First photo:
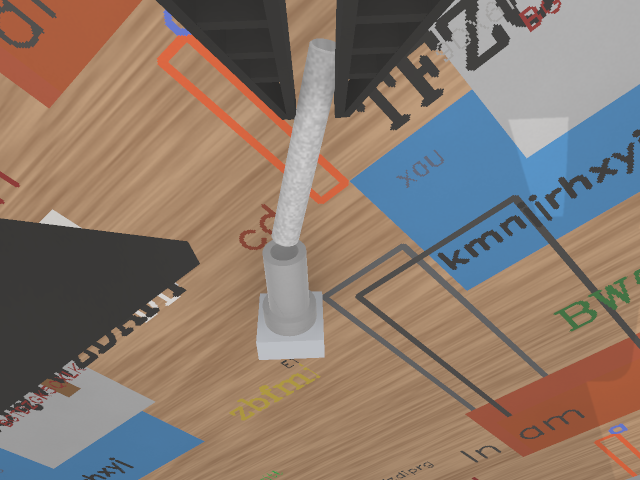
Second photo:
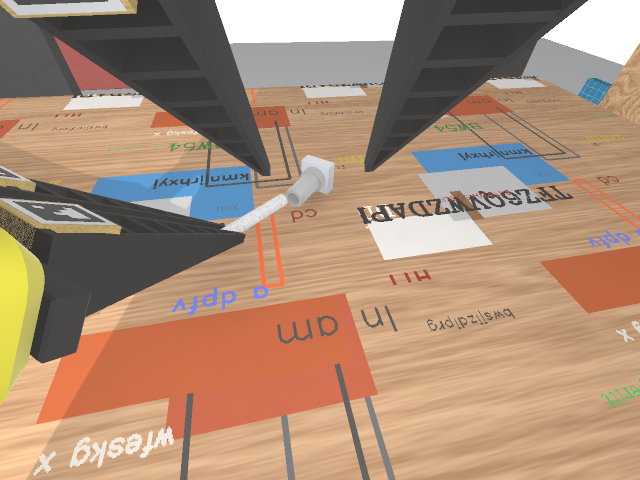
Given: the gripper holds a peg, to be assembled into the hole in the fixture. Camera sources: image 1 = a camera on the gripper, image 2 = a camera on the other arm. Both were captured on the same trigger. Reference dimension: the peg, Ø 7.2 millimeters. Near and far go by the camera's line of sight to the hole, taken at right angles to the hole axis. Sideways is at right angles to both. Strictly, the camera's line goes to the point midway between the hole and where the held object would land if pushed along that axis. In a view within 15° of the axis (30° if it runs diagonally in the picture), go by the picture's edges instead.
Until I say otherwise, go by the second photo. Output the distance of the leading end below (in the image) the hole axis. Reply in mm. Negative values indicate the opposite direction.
-3.8

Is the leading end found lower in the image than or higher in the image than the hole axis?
Higher
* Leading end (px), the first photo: [284, 238]

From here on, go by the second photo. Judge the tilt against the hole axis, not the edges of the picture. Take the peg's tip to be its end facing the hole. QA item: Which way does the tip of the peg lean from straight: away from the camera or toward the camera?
The tip leans 8.7° toward the camera.

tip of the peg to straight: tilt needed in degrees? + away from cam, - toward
+8.7°

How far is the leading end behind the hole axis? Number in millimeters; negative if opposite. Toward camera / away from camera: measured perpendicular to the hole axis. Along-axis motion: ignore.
-3.6

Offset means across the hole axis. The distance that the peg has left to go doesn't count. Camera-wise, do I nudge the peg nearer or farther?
farther
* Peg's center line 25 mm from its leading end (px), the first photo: [302, 156]
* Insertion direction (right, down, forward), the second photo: [0.48, -0.61, 0.63]
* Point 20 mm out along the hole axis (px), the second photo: [274, 217]

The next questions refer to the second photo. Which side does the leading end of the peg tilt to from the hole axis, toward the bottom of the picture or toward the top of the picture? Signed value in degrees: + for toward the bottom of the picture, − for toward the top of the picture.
+10.5

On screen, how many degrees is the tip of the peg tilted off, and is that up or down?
10.5°, down
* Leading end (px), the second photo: [283, 199]
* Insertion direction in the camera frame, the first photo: [0.03, 0.76, 0.65]
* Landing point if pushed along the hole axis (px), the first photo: [287, 263]
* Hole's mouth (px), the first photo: [284, 251]
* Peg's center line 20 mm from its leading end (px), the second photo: [256, 215]
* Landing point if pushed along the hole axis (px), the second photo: [291, 191]
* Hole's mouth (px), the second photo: [293, 198]
